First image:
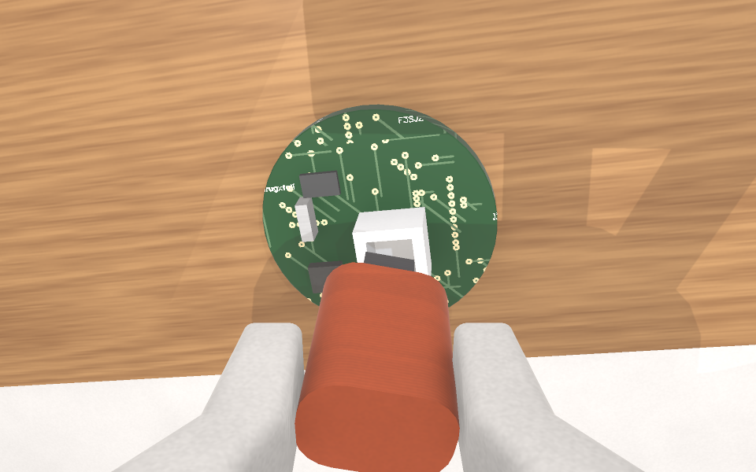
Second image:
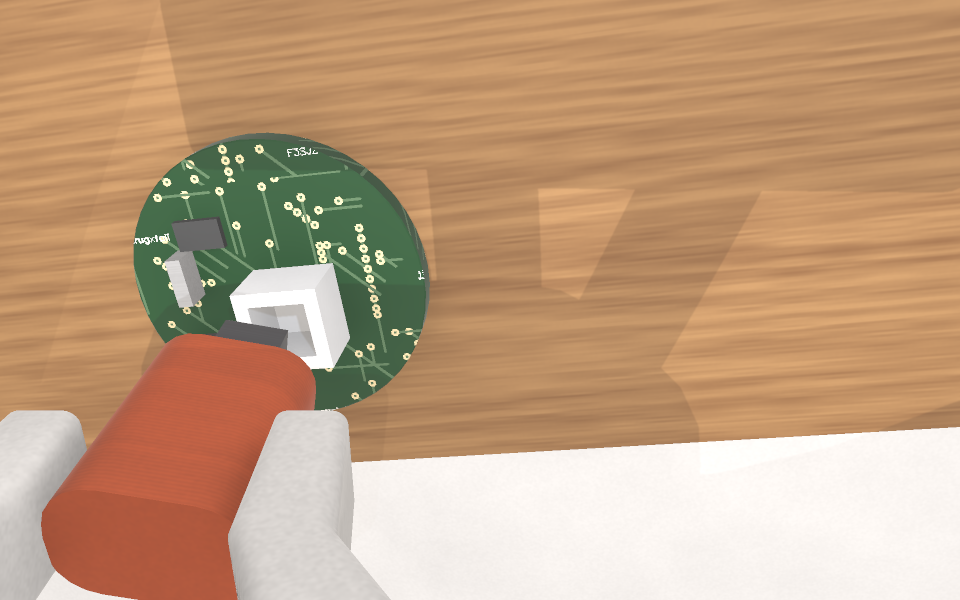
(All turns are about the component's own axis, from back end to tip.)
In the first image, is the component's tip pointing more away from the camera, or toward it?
away
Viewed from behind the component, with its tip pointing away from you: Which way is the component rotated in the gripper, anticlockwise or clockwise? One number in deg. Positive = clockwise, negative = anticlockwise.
+10
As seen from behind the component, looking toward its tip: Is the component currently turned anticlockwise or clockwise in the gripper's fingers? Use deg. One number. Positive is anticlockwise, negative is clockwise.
-10
